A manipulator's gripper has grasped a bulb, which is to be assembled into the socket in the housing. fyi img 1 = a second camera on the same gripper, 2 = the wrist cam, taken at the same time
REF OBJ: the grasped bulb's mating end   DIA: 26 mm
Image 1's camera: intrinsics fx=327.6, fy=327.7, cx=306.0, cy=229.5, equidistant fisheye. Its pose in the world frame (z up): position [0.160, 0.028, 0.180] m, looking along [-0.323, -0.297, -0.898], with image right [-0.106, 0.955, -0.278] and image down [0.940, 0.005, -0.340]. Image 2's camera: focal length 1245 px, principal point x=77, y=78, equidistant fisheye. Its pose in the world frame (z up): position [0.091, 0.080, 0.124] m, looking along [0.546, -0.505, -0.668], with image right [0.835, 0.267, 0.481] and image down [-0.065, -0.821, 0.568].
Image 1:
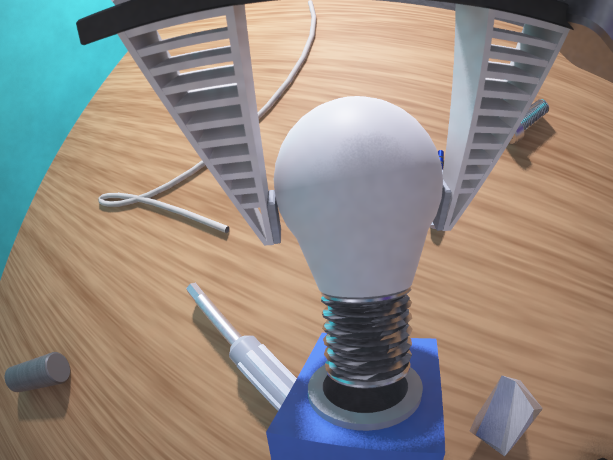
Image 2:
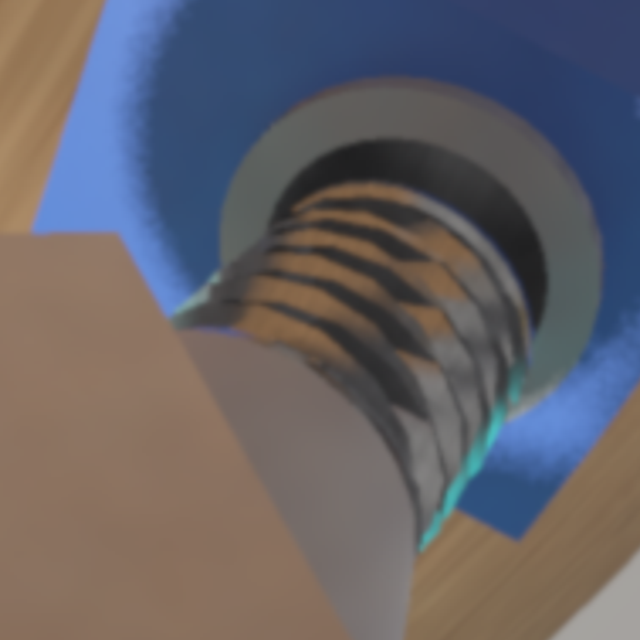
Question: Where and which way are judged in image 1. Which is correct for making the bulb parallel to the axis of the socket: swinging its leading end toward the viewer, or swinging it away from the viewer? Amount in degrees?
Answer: 8° away
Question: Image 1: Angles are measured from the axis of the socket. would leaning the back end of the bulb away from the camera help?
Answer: no
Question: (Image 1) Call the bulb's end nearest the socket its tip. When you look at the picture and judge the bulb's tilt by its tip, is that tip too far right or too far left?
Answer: The tip is too far right.
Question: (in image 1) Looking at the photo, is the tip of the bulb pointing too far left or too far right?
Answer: It's pointing too far right.
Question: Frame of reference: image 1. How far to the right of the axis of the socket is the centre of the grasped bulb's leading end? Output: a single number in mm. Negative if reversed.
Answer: 0.7
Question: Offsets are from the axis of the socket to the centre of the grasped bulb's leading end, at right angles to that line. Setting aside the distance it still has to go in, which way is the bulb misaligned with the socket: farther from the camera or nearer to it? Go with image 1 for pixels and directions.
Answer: Nearer
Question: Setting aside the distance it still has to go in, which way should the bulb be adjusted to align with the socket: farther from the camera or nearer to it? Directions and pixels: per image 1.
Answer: Farther
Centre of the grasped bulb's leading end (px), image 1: x=368, y=368
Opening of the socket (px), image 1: x=365, y=384
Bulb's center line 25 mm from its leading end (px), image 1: x=365, y=288
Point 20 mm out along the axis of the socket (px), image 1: x=367, y=329
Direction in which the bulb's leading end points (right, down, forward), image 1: [0.08, 1.00, 0.04]
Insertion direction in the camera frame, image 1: [0.05, 0.98, 0.19]
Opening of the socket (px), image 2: x=403, y=274
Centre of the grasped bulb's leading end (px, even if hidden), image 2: x=396, y=312
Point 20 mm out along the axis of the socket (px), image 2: x=336, y=400
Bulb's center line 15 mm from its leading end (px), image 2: x=316, y=408
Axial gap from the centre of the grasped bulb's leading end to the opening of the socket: 7.0 mm
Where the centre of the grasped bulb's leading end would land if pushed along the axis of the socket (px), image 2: x=416, y=273
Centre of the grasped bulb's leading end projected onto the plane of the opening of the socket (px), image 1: x=367, y=386
